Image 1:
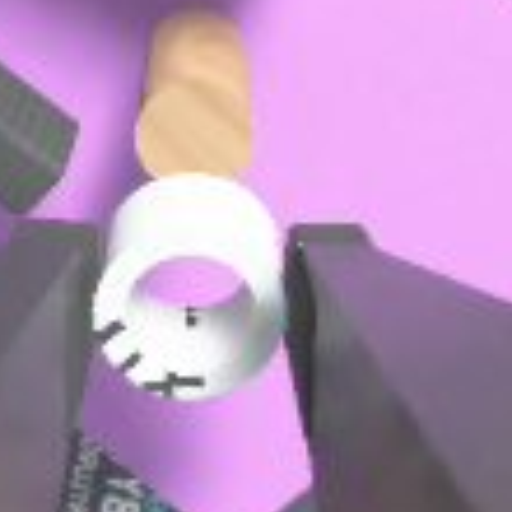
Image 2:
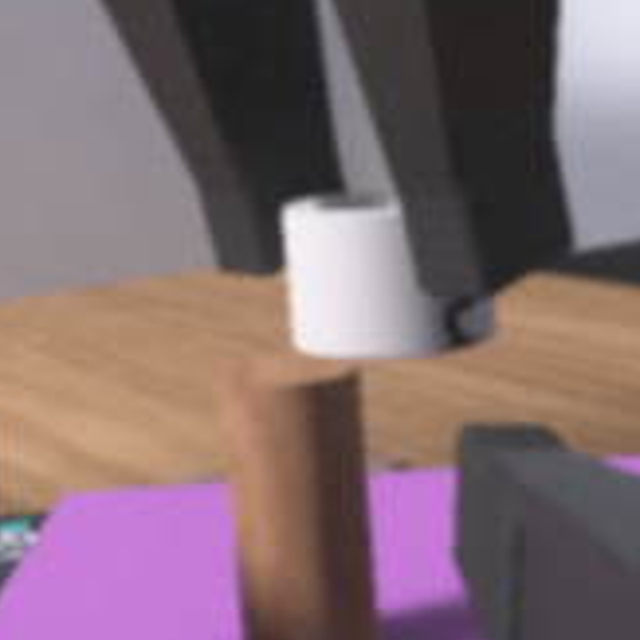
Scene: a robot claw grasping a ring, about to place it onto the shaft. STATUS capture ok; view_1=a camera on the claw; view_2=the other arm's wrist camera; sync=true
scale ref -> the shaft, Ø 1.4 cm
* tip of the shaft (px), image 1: (194, 138)
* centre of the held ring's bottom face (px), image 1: (191, 253)
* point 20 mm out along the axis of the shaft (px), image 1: (194, 212)
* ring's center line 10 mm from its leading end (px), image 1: (191, 294)
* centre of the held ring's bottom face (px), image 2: (395, 338)
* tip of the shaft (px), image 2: (288, 368)
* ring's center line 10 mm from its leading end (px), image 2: (389, 244)
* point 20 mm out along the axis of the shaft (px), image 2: (272, 168)
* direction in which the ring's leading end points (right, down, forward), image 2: [0.08, 0.99, 0.15]
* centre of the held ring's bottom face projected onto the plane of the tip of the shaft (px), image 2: (395, 339)
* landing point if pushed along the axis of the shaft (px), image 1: (191, 252)
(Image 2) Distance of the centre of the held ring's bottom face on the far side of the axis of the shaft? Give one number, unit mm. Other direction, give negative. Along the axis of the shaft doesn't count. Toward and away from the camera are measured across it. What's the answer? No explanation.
10.1
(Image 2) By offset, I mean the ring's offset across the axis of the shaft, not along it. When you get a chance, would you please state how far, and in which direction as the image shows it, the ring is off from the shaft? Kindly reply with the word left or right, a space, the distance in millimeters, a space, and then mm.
right 11.1 mm
